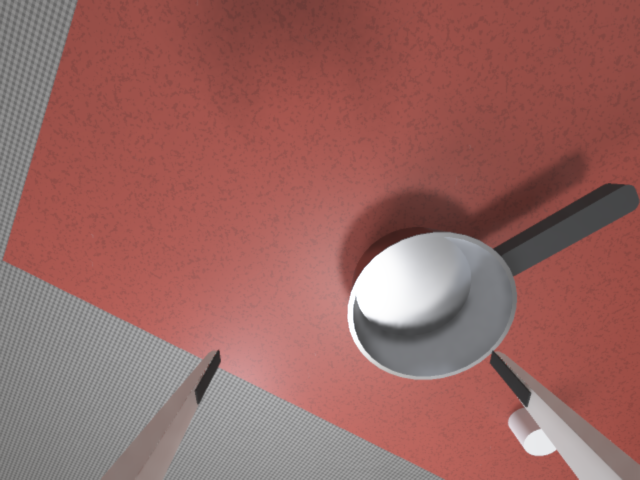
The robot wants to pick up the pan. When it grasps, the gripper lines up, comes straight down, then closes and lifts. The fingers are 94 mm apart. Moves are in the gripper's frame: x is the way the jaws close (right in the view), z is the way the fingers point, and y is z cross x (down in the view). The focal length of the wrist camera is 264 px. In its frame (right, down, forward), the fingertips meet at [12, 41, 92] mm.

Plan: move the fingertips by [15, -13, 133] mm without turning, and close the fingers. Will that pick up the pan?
No.

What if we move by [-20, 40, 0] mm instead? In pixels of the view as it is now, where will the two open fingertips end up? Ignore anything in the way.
[183, 438] and [421, 441]

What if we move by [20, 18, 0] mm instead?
[279, 397] and [536, 399]

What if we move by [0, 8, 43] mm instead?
[253, 310] and [437, 310]

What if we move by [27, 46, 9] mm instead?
[303, 430] and [523, 432]
